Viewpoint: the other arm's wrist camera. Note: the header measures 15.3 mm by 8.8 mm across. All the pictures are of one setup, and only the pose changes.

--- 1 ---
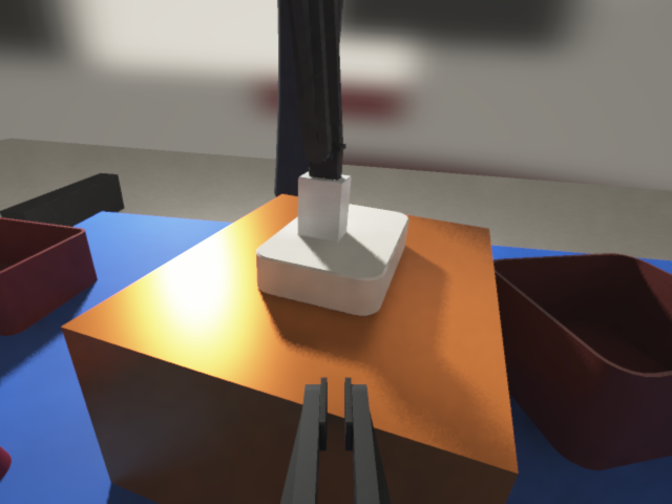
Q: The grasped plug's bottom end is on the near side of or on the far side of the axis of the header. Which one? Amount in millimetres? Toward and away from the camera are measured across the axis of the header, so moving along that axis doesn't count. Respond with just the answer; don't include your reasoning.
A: Near side, 0.1 mm

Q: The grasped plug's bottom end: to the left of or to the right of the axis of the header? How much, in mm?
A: Left, 0.1 mm

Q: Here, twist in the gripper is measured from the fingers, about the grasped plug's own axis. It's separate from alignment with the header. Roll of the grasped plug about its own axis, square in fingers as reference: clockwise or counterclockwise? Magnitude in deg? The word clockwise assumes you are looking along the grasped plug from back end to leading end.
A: 0°

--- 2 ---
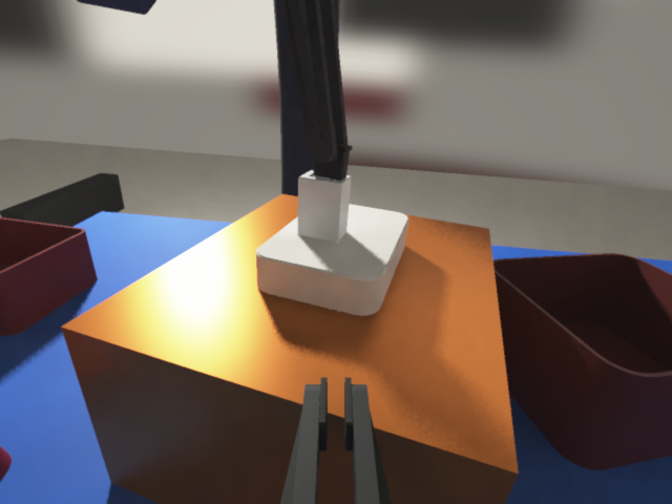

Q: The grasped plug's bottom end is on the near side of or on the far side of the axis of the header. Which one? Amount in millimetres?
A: Near side, 1.5 mm

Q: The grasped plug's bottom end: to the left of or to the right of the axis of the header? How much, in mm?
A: Right, 2.2 mm

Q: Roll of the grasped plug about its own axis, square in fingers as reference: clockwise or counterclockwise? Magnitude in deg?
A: Clockwise, 3°

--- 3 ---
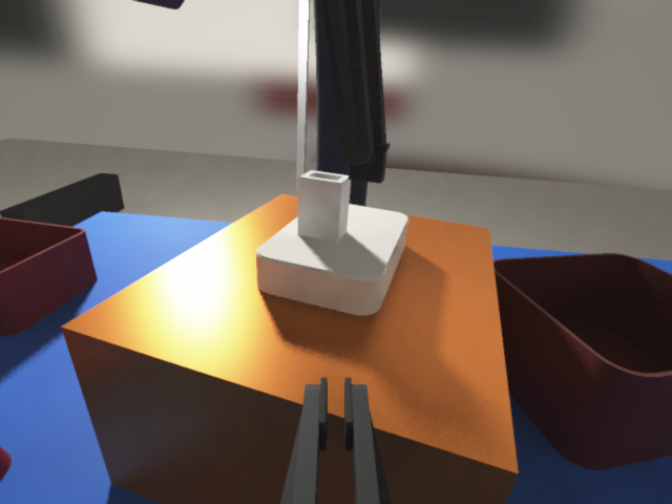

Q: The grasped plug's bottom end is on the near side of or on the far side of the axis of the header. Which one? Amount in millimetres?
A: Near side, 19.9 mm

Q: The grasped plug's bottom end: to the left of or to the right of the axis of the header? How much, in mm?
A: Right, 19.5 mm

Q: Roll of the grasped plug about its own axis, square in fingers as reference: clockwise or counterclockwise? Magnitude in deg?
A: Counterclockwise, 8°

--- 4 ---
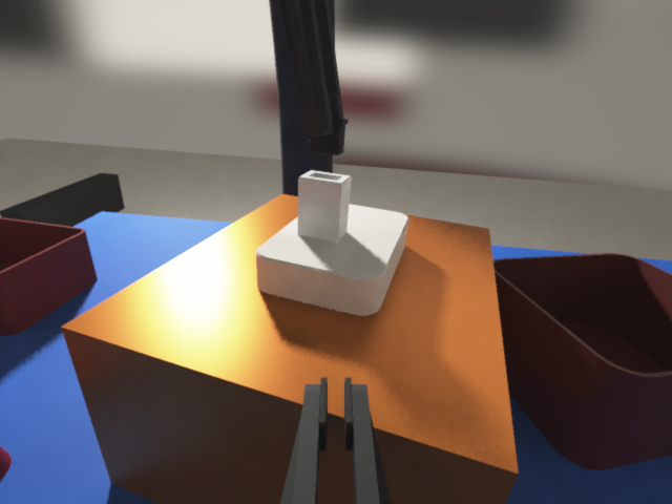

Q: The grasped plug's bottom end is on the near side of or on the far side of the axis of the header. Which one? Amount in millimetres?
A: 0.0 mm

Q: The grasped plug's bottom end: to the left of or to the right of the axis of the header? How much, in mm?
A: 0.0 mm

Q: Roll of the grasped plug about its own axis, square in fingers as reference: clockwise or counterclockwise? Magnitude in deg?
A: 0°
